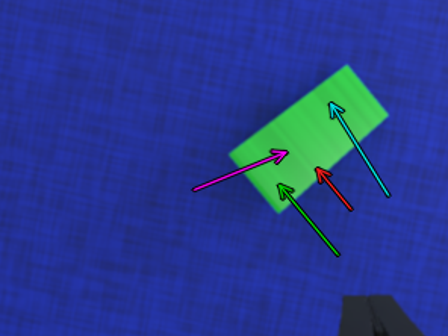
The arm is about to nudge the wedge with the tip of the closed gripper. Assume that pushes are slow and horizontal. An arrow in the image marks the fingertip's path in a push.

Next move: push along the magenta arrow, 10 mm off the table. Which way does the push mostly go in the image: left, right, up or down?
right

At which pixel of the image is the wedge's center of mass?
(298, 147)

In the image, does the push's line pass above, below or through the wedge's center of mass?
Through it

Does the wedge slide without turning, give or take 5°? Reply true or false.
true
